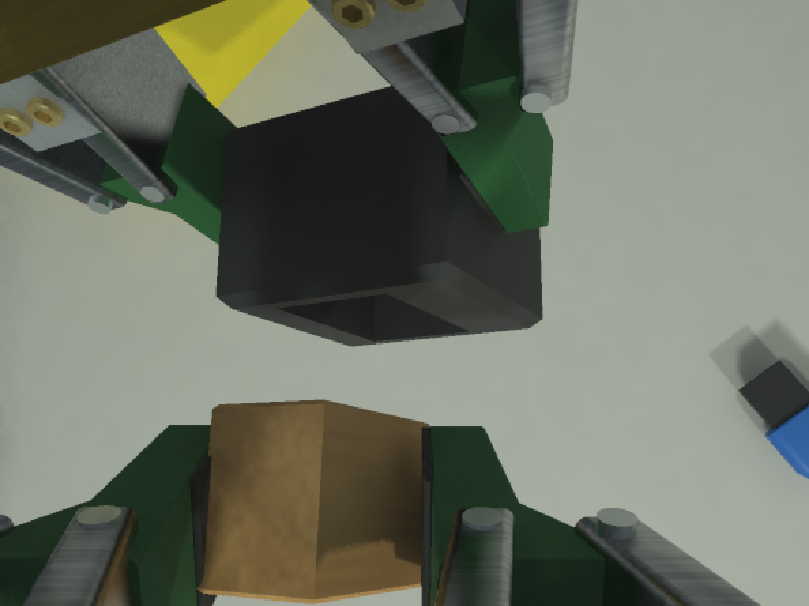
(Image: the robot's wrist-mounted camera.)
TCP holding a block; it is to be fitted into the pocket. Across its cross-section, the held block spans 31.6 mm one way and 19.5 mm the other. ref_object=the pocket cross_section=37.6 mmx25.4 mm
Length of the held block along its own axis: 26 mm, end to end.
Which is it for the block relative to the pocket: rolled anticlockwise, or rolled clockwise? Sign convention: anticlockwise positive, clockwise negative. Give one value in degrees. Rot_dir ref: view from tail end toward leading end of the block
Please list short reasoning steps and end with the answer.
Across its leading end, its midline runs from (283, 416) to (381, 412)
Matched to the pocket, that would run from (284, 416) to (380, 412)
So it's rolled about 0°
Answer: 0
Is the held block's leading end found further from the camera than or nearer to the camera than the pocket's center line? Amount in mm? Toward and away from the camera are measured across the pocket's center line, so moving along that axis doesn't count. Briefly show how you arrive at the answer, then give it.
Leading end at (330, 414), pocket at (379, 320)
Gap along the axis ≈ 24.4 mm
Pushed straight in, it lands at (335, 264)
Its miss has a component of 54.4 px nearer to the camera
Scale that way ≈ 1.35 px/mm
Offset = 54.4 / 1.35 = 40.3 mm
Answer: 40.3 mm nearer
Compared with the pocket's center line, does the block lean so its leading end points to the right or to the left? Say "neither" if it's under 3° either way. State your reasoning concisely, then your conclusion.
Leading end at (330, 414)
20 mm back along its center line: (323, 547)
If it were straight, that would be at (326, 547)
The difference has a component of 3.0 px to the left
At about 6.7 px/mm, that's 3.0 / 6.7 = 0.4 mm
Its tail end leans asin(0.4 / 20) = 1° that way, so its leading end points to the right
Answer: neither
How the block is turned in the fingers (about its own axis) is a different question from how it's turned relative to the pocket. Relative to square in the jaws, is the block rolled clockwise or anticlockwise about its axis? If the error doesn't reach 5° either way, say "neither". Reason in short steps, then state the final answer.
Across its leading end, its midline runs from (283, 416) to (381, 412)
Square in the fingers, that would run from (272, 412) to (389, 416)
So it's rolled about 29° anticlockwise
Answer: anticlockwise
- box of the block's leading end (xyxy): [219, 399, 427, 425]
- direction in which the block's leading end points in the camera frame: [0.03, -0.97, 0.23]
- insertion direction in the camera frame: [0.00, -0.98, 0.22]
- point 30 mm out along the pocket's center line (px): (376, 463)
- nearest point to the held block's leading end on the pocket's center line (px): (377, 436)
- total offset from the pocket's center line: 41.2 mm
